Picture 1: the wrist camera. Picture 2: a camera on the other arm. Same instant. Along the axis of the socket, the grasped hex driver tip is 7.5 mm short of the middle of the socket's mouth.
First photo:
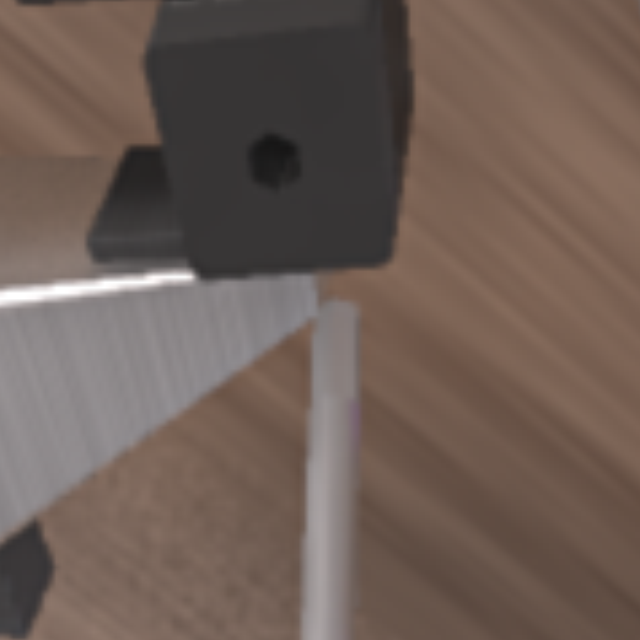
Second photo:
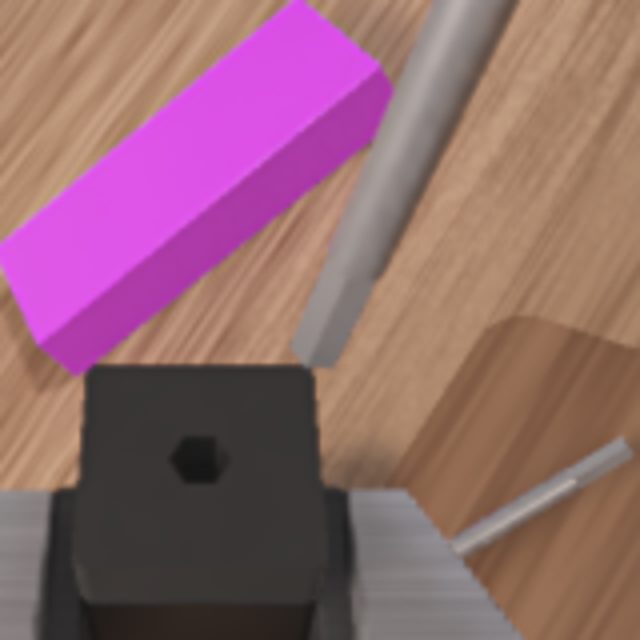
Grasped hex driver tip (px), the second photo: (315, 350)

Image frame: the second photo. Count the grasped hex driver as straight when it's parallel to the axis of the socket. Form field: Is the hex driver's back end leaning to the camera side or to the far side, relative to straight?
The back end leans 4° to the far side.

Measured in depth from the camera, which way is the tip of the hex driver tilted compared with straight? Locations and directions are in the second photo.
Toward the camera

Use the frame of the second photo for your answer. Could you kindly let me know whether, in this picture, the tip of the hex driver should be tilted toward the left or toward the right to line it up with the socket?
The tip should be tilted toward the right.

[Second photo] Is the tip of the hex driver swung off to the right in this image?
No.
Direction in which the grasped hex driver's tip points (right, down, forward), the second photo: [-0.20, 0.60, 0.77]
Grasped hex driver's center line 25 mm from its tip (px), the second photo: (441, 75)
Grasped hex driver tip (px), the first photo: (337, 315)
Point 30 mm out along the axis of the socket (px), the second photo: (200, 180)

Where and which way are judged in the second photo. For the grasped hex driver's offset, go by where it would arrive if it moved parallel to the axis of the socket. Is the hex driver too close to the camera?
No.

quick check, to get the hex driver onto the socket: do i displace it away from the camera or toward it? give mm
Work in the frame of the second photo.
toward the camera, 5.6 mm
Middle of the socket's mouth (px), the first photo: (274, 162)
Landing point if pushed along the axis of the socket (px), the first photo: (346, 260)
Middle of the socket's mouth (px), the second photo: (200, 459)

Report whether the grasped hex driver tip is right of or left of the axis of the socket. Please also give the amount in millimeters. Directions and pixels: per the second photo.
Right, 8.0 mm

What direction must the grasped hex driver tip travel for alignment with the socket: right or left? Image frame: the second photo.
Left
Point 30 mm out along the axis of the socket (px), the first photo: (223, 404)
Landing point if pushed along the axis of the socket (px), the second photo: (307, 406)
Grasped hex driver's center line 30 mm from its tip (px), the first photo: (328, 625)

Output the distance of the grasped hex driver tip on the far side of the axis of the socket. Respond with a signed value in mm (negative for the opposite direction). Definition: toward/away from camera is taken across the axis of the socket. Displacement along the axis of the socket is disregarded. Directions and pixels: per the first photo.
+6.4

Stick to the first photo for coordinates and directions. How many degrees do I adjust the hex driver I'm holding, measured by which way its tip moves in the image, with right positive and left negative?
6°

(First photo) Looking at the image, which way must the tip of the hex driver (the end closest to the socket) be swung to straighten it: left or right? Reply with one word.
right
